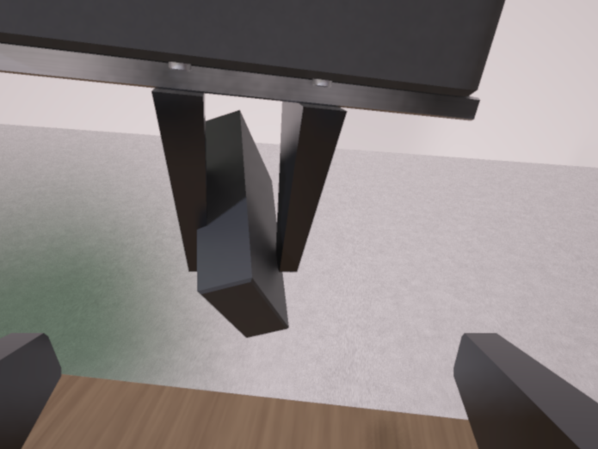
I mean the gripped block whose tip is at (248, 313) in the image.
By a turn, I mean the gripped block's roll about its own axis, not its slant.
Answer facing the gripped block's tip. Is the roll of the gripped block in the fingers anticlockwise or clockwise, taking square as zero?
Anticlockwise
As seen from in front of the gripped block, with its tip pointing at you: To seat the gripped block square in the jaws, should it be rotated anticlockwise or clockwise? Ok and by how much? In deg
Clockwise, 26°
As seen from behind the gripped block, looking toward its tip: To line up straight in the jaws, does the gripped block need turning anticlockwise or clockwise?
Anticlockwise
